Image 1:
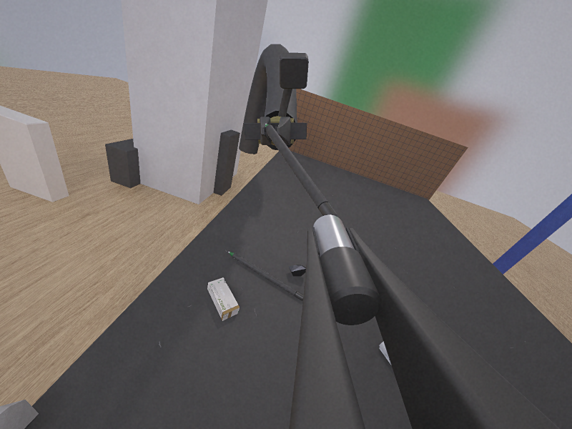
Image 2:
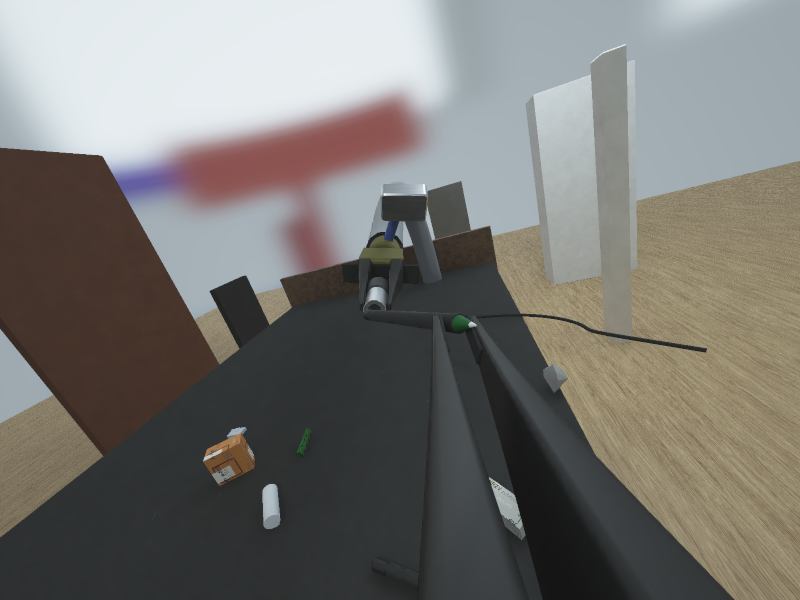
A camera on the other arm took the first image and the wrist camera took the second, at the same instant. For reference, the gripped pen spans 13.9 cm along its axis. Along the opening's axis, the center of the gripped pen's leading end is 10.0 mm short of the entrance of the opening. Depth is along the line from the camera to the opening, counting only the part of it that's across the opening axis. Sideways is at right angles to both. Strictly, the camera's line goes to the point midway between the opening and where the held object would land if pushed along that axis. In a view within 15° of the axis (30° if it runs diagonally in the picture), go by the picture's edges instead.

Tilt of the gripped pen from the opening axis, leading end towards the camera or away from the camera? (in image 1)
away
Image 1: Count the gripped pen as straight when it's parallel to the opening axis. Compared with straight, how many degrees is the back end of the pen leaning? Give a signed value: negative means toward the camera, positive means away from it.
-30°
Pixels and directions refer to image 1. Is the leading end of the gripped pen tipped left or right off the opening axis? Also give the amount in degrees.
14° right
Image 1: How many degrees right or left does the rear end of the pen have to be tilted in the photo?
14° right.
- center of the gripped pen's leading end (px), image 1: [333, 219]
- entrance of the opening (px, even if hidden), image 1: [327, 227]
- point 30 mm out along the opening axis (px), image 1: [321, 207]
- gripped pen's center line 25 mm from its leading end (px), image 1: [316, 195]
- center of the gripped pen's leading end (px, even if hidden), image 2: [367, 314]
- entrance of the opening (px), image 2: [374, 310]
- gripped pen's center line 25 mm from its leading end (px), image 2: [377, 315]
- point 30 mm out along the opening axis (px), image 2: [371, 326]
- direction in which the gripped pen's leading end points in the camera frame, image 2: [-0.41, 0.02, 0.91]
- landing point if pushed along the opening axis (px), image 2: [368, 309]
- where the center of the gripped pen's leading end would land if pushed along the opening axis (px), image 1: [336, 227]
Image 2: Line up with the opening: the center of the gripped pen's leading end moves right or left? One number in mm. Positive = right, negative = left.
5.3
